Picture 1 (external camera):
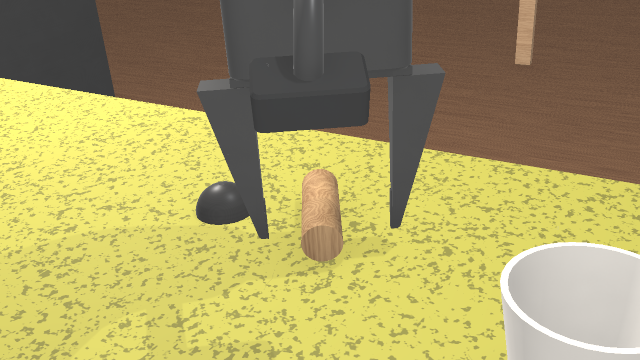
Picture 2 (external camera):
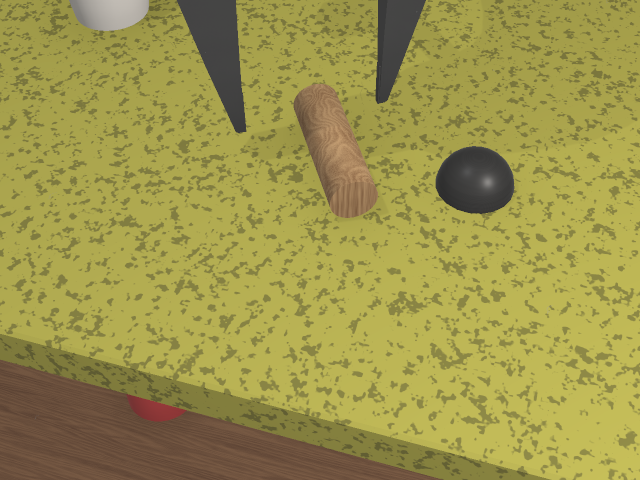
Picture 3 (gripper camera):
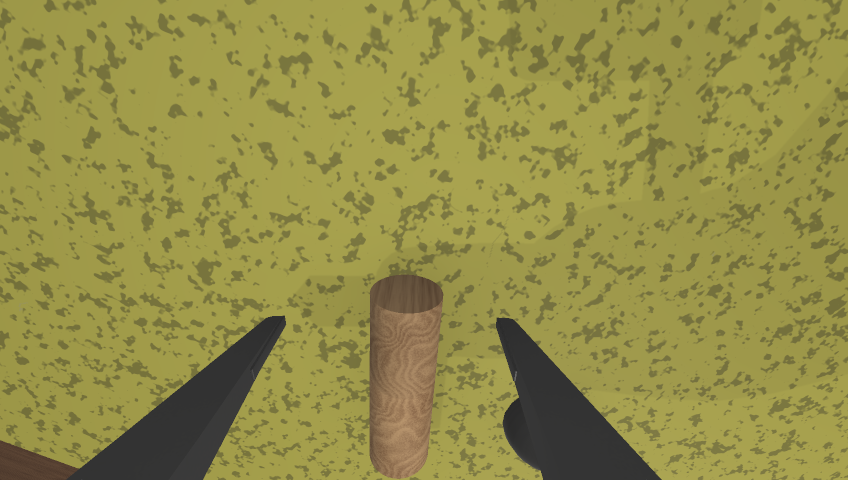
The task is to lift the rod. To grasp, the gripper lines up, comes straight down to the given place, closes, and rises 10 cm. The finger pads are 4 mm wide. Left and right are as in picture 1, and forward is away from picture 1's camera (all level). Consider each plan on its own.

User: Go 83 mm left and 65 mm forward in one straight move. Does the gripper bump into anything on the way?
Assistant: Yes.

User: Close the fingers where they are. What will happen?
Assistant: It's held firmly, and lifts cleanly.

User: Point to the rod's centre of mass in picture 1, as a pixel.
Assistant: [321, 211]
